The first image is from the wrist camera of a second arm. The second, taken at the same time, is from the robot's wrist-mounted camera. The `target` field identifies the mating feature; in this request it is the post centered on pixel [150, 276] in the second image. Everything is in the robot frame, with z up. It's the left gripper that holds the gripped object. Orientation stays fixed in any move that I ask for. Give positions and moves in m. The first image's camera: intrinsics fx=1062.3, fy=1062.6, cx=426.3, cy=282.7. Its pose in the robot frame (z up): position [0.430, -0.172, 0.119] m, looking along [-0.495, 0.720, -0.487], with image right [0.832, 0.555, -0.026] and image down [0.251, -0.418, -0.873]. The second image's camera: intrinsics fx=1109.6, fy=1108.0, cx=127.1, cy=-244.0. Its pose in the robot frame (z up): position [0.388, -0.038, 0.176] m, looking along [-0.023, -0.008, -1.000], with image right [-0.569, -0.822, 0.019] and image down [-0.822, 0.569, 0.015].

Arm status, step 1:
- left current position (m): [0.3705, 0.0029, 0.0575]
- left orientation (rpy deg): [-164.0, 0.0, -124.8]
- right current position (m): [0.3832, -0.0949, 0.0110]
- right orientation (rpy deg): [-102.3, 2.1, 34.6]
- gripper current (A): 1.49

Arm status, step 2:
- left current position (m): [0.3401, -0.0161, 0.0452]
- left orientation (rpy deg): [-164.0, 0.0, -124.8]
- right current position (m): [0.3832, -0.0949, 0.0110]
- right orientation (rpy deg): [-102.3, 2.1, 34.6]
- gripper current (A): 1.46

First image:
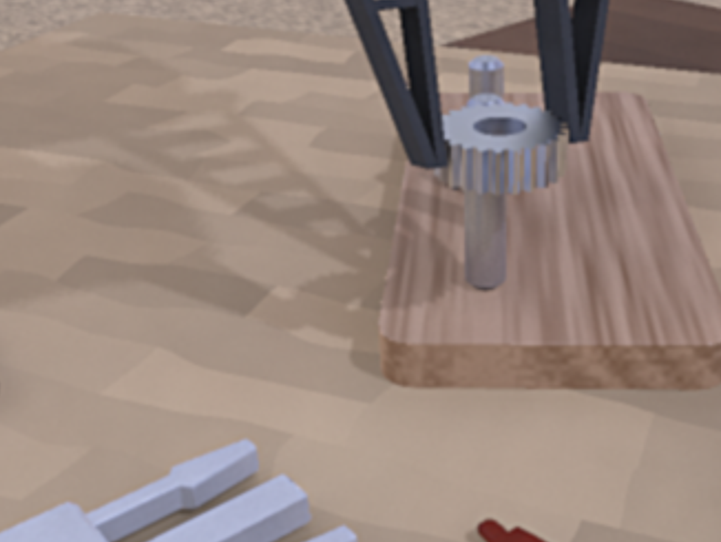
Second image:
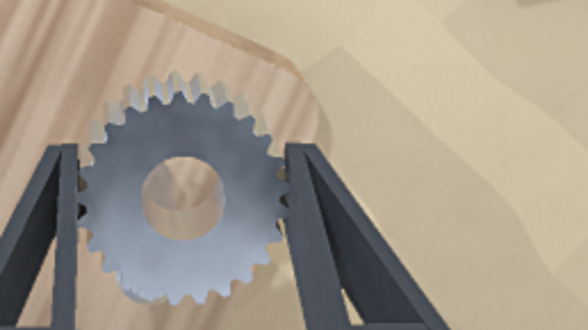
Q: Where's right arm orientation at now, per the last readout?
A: [-102.3, 2.1, 34.6]
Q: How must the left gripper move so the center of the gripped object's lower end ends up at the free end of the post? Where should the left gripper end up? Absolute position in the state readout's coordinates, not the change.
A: [0.3309, -0.0057, 0.0439]
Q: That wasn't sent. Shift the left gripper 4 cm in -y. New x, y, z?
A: [0.3401, -0.0561, 0.0452]
